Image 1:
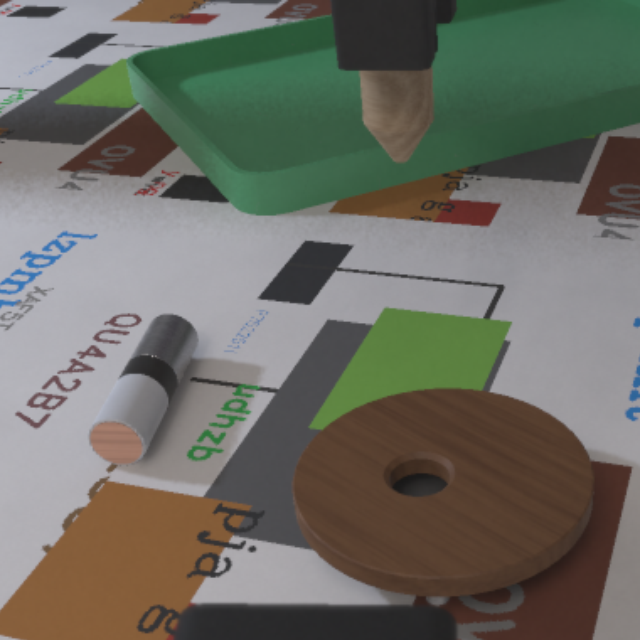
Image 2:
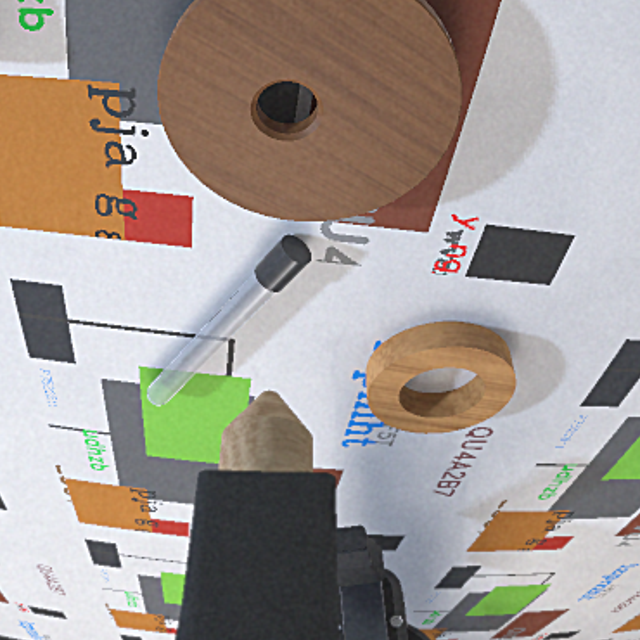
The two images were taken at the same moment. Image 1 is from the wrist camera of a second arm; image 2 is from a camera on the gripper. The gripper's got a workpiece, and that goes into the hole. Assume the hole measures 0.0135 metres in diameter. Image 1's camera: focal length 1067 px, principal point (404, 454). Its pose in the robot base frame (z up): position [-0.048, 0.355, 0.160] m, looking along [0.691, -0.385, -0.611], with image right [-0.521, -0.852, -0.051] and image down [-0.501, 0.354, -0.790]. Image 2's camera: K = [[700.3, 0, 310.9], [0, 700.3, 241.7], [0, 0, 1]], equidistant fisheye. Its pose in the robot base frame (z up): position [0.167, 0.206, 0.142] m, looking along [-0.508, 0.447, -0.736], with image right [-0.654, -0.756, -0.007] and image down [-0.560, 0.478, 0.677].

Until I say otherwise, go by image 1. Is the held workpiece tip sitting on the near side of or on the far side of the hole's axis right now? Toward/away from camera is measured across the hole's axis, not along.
near side

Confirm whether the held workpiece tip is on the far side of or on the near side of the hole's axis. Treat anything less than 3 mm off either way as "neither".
neither

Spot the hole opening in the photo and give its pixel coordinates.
(419, 473)

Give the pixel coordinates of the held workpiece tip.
(401, 159)

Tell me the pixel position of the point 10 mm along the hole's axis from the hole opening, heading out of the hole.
(417, 437)

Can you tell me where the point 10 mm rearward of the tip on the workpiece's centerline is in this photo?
(397, 104)

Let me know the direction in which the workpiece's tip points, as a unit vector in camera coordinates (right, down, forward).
[0.05, 0.79, 0.61]

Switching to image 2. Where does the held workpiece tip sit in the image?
(269, 395)

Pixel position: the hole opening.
(286, 110)

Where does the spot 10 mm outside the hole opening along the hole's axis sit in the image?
(285, 136)

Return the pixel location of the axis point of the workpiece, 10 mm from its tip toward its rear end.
(266, 457)

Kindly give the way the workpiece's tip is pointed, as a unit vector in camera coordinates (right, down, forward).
[0.01, -0.68, 0.74]

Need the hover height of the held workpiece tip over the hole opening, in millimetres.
72.4

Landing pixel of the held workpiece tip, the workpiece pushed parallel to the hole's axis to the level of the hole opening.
(286, 114)

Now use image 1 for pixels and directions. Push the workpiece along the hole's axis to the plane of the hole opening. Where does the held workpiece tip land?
(418, 476)
